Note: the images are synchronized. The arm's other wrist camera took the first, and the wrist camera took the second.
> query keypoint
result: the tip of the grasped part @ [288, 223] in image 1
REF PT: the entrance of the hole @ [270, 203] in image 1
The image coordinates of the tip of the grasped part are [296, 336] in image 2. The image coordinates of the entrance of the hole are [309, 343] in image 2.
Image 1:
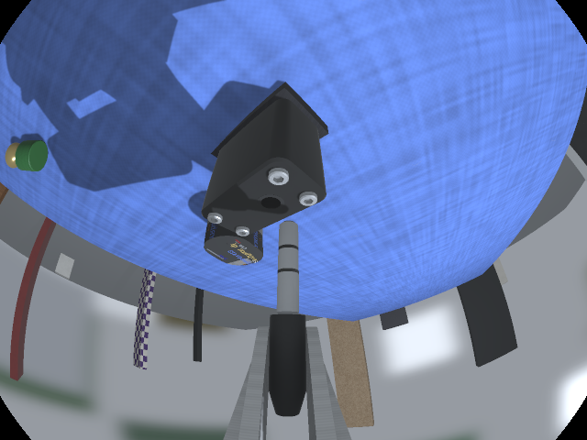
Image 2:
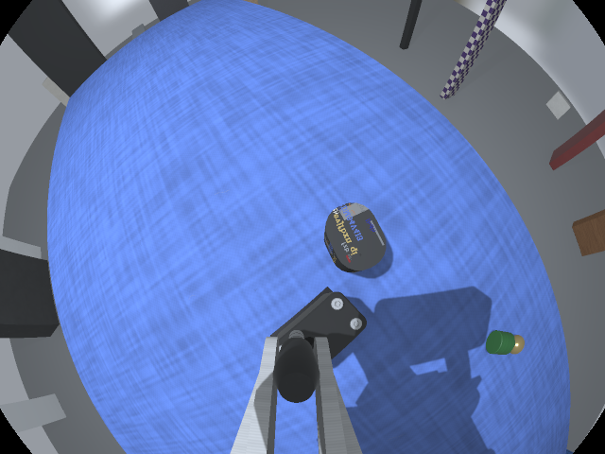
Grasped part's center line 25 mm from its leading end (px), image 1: [287, 298]
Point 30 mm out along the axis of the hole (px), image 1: [265, 294]
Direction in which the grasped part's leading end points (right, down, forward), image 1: [0.00, -0.86, 0.52]
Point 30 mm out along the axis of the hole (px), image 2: [314, 360]
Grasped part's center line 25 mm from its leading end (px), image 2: [296, 348]
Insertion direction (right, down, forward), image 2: [-0.03, 0.32, 0.95]
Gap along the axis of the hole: 5.3 mm
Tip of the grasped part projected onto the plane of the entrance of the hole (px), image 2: [296, 334]
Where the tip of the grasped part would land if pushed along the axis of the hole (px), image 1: [288, 210]
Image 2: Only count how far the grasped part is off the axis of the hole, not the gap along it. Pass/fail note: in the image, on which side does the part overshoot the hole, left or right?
Left
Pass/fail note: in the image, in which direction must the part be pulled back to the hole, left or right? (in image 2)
Right
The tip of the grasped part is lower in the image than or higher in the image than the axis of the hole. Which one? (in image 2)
Higher
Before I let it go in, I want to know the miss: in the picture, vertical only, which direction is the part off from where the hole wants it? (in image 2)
Up
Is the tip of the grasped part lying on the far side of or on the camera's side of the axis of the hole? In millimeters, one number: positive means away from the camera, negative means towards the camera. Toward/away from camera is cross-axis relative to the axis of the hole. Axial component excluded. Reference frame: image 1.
4.1
